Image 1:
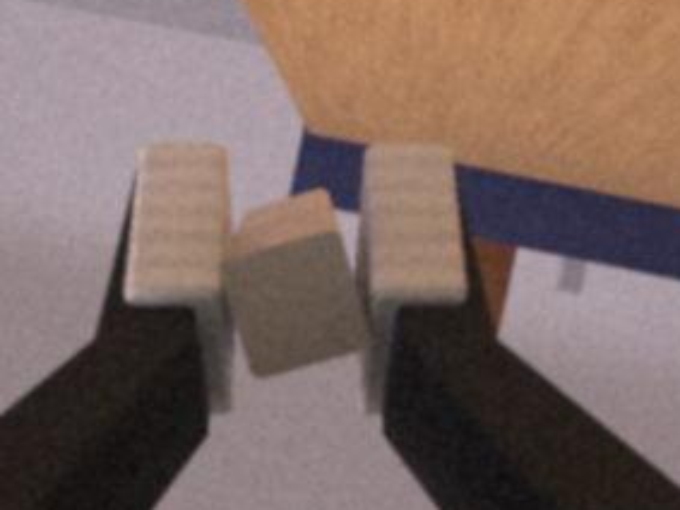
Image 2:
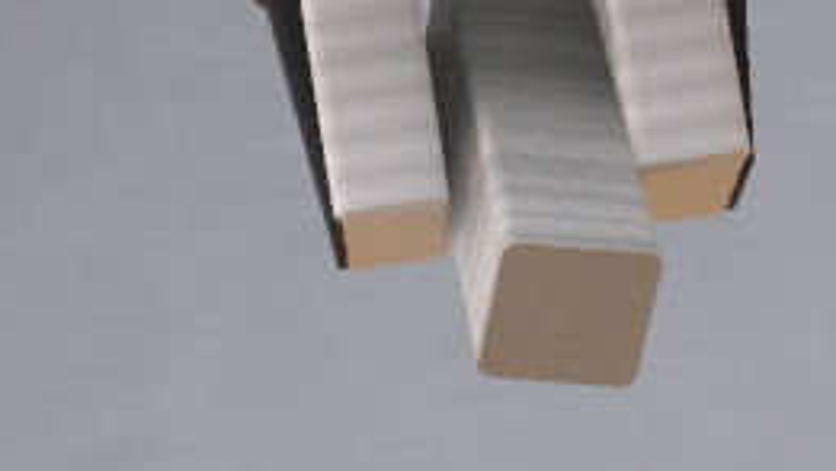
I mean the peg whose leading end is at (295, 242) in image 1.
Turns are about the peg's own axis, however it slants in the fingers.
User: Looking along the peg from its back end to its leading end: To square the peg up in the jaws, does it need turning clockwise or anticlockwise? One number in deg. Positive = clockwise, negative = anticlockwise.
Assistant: 16
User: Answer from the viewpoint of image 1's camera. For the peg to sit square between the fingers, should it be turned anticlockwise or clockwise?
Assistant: Clockwise
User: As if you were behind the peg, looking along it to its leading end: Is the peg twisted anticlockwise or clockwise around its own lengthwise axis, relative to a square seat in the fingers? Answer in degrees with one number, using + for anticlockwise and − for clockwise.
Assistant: 16
